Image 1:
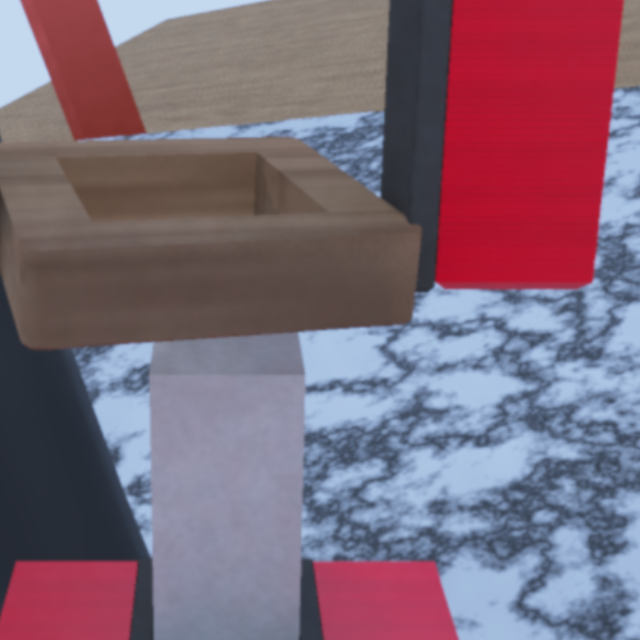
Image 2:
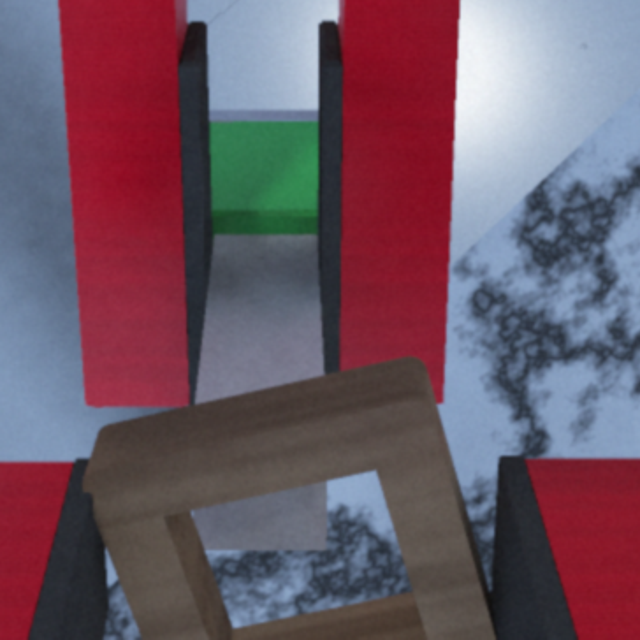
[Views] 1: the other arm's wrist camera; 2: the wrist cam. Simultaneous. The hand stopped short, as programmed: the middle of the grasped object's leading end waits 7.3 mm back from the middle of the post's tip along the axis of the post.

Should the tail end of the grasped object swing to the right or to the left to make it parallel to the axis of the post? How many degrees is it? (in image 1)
3° left
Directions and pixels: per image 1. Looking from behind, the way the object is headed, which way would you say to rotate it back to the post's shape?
Clockwise.
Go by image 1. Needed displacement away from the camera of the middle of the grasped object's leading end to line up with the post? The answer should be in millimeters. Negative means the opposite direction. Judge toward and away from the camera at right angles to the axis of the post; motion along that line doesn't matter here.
1.7
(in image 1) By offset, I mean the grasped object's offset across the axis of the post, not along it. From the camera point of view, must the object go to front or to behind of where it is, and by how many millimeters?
To behind, 1.7 mm
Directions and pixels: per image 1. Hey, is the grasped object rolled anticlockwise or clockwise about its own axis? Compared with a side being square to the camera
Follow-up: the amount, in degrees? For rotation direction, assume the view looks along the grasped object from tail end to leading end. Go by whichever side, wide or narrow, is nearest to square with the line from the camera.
15° anticlockwise
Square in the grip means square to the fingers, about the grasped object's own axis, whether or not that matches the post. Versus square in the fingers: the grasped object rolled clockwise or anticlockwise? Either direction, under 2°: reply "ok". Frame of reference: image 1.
anticlockwise
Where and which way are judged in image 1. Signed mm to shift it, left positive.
-3.7 mm
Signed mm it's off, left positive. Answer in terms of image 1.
3.7 mm
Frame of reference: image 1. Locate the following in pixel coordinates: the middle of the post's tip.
[226, 343]
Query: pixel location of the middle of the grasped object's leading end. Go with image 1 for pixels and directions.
[180, 268]
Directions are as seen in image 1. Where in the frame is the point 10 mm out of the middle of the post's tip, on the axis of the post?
[227, 229]
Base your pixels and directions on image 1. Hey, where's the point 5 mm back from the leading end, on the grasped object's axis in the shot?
[182, 208]
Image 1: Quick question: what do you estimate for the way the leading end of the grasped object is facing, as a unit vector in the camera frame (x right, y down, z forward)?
[-0.05, 0.95, 0.31]
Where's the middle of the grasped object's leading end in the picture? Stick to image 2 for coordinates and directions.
[301, 528]
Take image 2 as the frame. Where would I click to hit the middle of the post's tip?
[259, 494]
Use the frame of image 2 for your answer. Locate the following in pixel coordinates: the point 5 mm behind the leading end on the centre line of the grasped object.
[299, 565]
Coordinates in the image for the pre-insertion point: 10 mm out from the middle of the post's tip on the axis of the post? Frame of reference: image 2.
[257, 565]
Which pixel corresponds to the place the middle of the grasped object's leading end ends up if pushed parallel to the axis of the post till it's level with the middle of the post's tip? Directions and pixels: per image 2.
[300, 478]
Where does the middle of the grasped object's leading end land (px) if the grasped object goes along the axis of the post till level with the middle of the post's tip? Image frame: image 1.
[181, 351]
